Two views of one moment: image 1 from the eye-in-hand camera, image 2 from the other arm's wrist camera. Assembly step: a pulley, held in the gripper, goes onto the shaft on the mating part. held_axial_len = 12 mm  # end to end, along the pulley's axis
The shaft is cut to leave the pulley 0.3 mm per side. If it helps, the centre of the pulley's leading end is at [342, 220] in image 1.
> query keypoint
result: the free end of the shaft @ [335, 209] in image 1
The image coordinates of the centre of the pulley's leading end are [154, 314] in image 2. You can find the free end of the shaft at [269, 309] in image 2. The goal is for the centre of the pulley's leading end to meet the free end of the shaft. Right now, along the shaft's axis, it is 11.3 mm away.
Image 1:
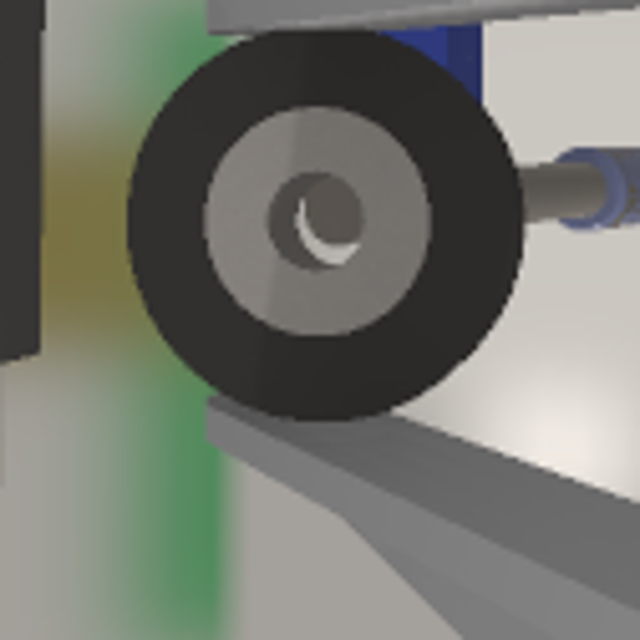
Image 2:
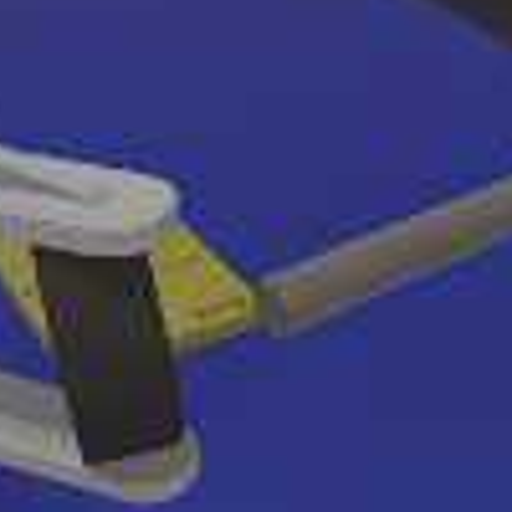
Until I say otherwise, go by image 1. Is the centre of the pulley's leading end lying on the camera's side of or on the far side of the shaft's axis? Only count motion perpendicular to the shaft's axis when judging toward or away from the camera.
camera's side
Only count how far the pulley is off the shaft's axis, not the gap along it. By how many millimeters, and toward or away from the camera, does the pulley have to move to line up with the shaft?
7.4 mm away from the camera.
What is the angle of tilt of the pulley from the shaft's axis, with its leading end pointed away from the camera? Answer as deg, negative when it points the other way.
21.0
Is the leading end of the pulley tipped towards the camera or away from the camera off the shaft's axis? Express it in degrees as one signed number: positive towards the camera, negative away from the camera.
-21.0
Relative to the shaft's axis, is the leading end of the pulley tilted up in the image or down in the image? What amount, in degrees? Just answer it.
down, 0.9 degrees
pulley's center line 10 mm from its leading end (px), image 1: [320, 220]
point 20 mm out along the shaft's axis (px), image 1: [214, 218]
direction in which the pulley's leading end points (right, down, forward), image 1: [0.25, 0.07, 0.97]
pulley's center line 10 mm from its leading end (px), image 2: [71, 334]
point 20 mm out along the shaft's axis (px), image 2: [122, 374]
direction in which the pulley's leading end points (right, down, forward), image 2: [0.97, -0.24, 0.07]
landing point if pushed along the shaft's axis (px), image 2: [233, 281]
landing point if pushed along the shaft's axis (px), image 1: [404, 214]
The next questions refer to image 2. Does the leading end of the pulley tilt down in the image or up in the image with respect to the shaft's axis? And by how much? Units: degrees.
down, 10.0 degrees
